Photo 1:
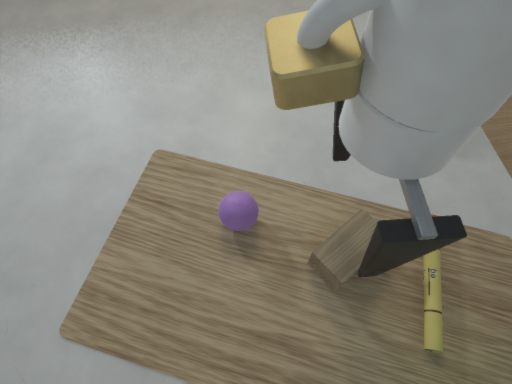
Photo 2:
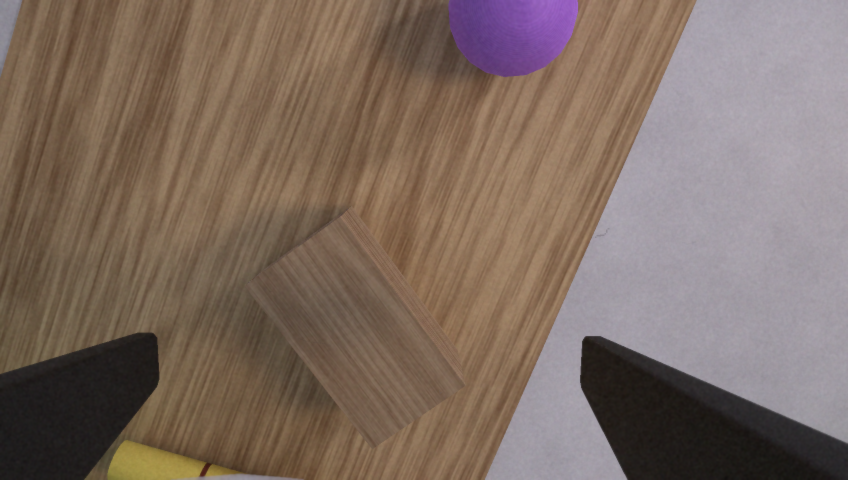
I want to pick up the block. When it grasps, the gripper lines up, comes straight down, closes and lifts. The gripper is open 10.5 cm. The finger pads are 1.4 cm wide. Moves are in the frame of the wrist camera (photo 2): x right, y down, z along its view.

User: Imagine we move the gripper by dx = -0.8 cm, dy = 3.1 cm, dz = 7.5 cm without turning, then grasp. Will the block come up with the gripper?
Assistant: No.
